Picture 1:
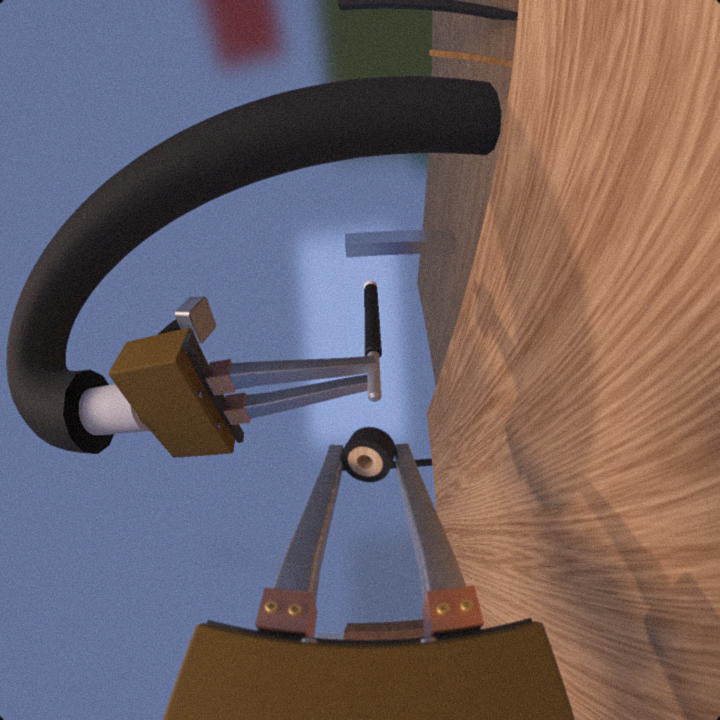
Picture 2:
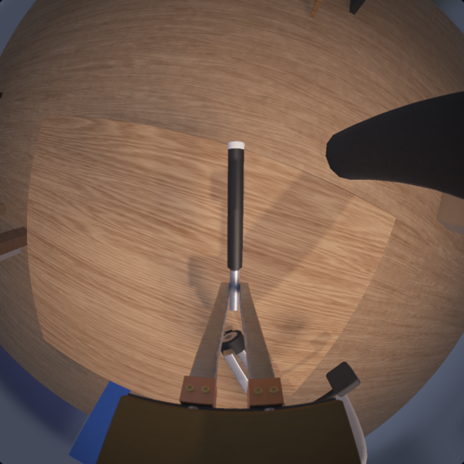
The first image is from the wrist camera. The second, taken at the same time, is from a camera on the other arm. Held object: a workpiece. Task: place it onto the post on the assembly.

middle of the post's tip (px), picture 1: [374, 399]
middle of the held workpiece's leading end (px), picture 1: [372, 447]
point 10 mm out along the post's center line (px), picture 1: [375, 411]
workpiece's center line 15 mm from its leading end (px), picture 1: [365, 460]
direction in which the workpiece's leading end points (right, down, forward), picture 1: [0.28, -0.27, 0.92]
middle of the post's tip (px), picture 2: [234, 309]
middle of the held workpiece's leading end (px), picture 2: [228, 336]
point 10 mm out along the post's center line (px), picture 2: [234, 318]
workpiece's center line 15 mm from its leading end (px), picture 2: [234, 348]
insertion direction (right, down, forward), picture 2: [0.01, -0.98, -0.20]
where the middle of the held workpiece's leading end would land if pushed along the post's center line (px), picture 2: [228, 311]
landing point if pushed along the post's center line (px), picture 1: [371, 404]
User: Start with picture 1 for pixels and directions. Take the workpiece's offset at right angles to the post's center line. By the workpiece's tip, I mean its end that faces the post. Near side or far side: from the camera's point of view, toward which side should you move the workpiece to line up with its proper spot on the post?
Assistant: Near side
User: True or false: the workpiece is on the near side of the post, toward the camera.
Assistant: False
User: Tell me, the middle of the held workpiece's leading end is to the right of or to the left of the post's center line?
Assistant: left
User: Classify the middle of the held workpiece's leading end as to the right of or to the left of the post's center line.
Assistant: left
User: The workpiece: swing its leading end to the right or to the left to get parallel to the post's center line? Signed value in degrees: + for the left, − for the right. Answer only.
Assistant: +15
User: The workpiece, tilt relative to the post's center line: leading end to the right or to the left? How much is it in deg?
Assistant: right, 15 degrees
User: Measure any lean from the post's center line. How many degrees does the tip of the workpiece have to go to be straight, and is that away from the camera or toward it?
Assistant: 26°, toward the camera
